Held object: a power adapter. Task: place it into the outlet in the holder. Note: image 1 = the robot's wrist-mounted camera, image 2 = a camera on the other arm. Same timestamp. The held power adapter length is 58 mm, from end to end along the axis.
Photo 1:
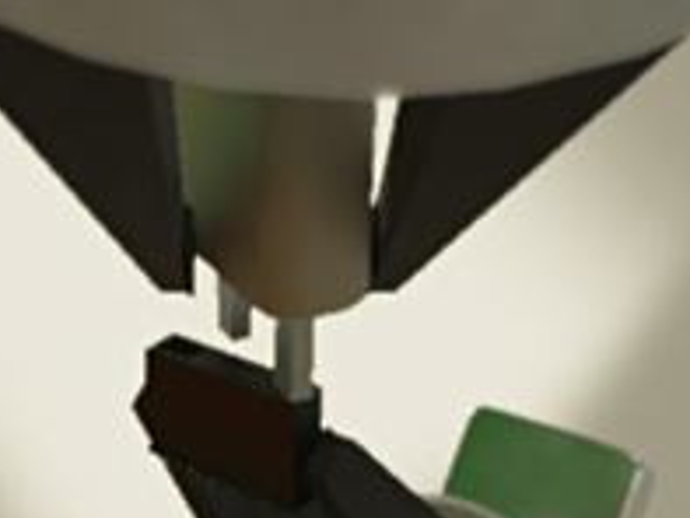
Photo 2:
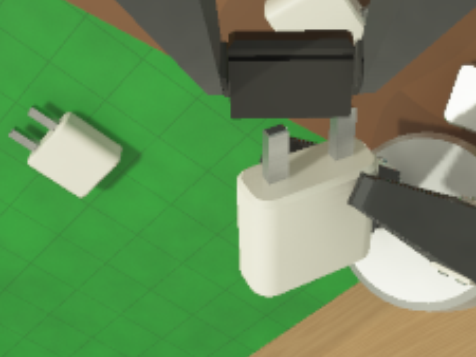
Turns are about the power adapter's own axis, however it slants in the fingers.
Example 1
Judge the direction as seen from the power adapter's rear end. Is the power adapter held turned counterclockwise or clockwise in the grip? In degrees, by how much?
Counterclockwise, 26°
